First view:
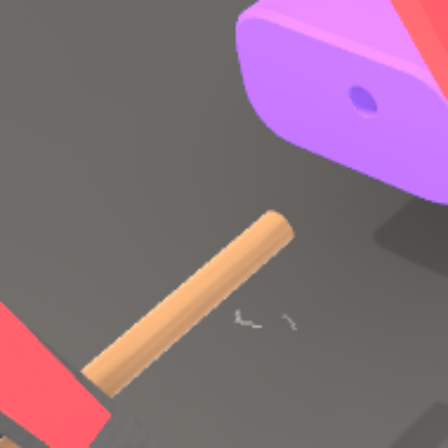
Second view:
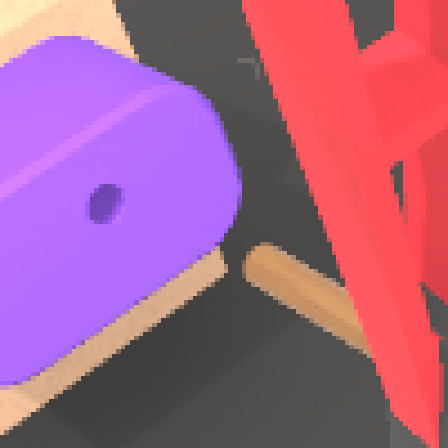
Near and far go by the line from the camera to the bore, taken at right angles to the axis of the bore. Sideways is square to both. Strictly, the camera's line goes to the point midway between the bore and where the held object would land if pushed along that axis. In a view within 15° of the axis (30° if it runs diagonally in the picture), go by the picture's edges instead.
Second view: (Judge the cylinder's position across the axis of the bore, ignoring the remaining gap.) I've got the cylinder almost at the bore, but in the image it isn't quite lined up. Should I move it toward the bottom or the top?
bottom

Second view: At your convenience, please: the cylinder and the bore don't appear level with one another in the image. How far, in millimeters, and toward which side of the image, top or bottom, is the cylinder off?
Toward the top, 2.5 mm

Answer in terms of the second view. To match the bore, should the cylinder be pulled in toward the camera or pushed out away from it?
Pulled in
